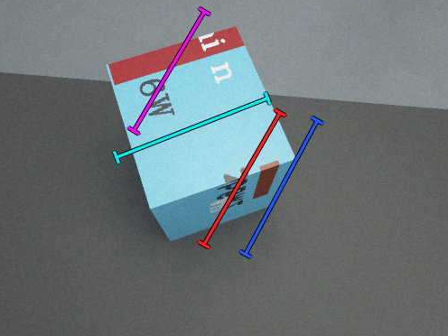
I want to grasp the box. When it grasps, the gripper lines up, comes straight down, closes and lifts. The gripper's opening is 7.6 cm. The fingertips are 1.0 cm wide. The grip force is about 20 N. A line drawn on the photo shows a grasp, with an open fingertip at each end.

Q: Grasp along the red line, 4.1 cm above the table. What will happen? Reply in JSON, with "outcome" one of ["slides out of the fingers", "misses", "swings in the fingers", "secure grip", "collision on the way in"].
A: {"outcome": "slides out of the fingers"}
